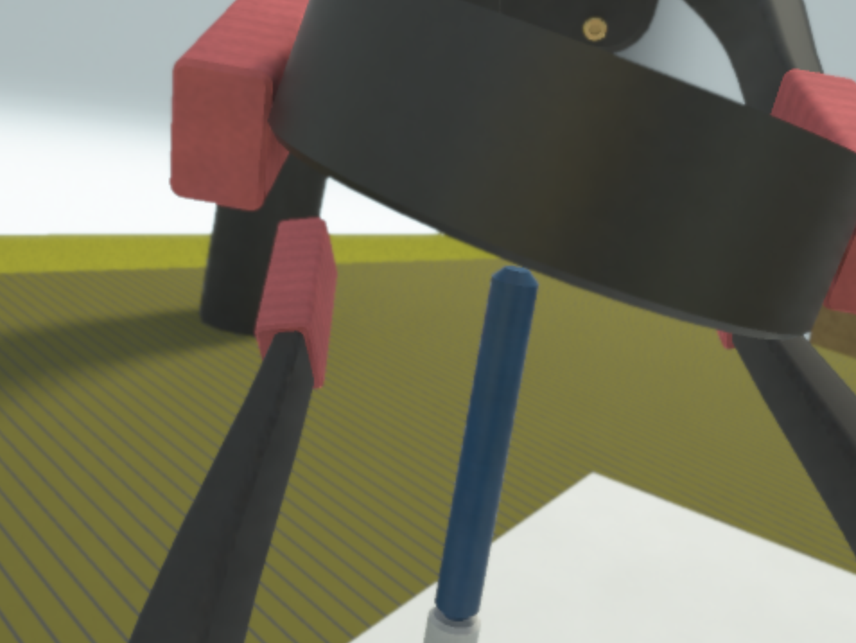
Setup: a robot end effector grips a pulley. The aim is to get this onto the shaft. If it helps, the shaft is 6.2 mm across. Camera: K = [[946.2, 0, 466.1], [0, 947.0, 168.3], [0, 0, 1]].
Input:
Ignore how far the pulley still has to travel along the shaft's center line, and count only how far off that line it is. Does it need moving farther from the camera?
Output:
Yes.
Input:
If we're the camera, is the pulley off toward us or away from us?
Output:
toward us
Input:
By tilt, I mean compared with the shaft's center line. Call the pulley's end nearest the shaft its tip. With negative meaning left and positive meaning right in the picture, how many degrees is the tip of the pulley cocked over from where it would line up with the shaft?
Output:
-11°
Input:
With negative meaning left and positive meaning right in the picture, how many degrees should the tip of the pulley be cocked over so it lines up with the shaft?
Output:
11°
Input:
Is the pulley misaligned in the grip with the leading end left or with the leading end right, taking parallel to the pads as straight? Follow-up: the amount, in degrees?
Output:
10 degrees left
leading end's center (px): [533, 220]
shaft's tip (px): [517, 269]
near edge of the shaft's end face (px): [516, 271]
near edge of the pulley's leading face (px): [526, 271]
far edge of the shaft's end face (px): [517, 266]
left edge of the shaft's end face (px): [504, 266]
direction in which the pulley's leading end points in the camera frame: [-0.35, 0.93, 0.10]
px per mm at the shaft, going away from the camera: 1.5
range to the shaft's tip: 12.3 cm
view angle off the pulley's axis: 83 degrees
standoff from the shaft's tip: 11.7 mm
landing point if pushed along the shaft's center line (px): [510, 345]
